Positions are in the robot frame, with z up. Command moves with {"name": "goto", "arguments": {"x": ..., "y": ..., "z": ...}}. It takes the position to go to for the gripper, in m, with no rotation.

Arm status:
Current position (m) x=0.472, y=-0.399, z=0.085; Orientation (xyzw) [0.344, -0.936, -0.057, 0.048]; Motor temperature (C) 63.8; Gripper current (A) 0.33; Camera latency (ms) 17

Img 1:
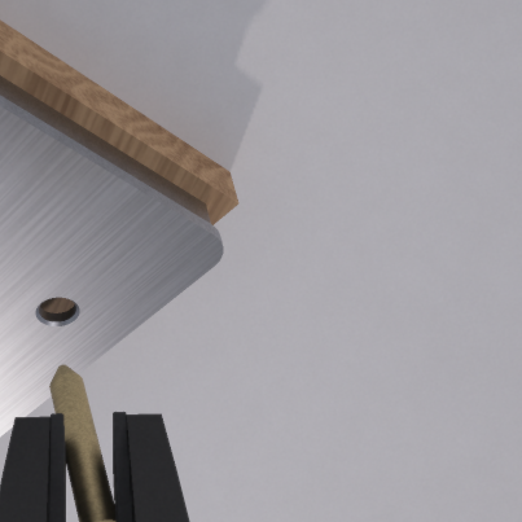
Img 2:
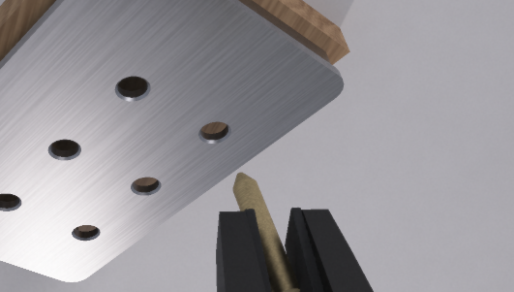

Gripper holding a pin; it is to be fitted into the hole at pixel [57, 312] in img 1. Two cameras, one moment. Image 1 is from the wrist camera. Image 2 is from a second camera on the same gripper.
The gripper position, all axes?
x=0.472, y=-0.399, z=0.085

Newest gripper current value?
0.33 A

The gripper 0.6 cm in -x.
{"name": "goto", "arguments": {"x": 0.466, "y": -0.399, "z": 0.085}}

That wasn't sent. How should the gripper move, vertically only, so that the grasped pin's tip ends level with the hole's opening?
{"name": "goto", "arguments": {"x": 0.472, "y": -0.399, "z": 0.057}}
